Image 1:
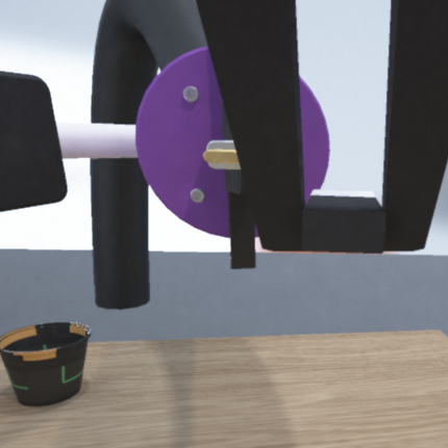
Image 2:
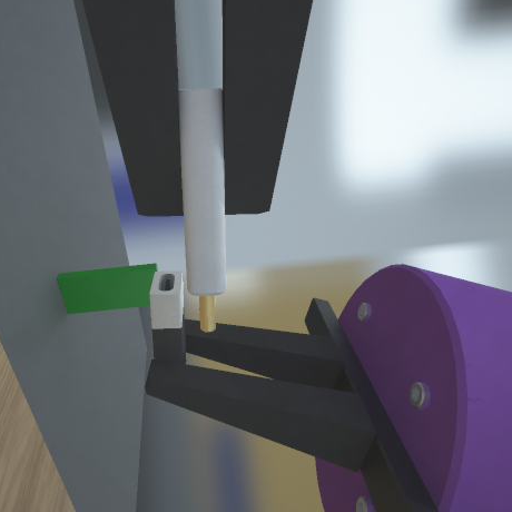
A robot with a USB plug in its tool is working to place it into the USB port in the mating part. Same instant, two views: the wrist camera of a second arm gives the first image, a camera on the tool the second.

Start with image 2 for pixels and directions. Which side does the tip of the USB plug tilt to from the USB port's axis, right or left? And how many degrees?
0 degrees
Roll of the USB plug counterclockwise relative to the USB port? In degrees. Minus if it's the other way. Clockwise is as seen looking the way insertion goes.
0
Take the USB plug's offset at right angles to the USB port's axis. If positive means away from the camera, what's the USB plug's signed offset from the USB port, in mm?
-25 mm
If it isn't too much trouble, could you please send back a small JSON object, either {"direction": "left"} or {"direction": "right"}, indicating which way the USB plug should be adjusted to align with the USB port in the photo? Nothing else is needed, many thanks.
{"direction": "left"}
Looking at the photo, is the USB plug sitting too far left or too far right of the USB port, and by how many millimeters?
Too far right, 7 mm
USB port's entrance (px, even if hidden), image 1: [342, 206]
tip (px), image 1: [223, 156]
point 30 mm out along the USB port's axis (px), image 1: [341, 189]
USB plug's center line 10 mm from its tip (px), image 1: [235, 155]
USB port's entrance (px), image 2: [166, 282]
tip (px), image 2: [207, 320]
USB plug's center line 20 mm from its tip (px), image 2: [203, 202]
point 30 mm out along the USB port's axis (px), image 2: [159, 144]
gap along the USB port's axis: 4 mm
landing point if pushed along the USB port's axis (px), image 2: [208, 341]
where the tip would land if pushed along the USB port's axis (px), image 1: [218, 157]
